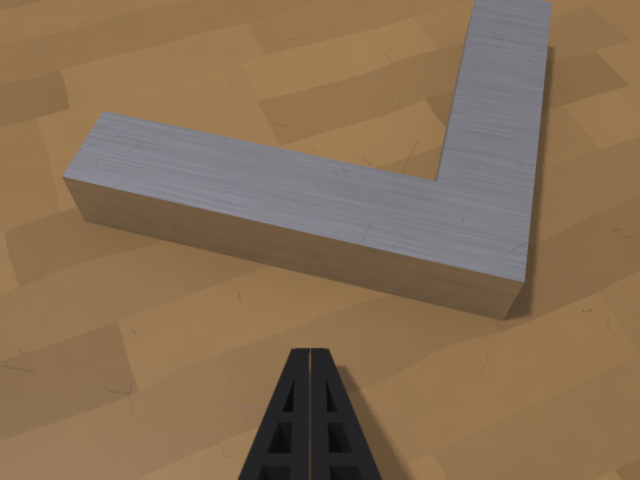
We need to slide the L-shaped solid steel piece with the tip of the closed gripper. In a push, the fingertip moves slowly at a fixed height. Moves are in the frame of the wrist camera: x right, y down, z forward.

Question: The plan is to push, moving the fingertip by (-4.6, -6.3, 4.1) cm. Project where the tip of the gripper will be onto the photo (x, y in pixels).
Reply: (154, 120)

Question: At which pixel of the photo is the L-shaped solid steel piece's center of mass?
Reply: (383, 165)

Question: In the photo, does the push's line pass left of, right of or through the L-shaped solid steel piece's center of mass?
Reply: Left of it

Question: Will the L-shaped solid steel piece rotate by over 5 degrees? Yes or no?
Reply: Yes

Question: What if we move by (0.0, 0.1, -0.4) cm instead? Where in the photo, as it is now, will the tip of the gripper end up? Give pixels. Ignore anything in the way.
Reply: (309, 367)

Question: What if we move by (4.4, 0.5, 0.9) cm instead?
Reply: (489, 370)

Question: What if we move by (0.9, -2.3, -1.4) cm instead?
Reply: (350, 259)

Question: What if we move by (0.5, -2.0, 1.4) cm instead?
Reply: (331, 268)
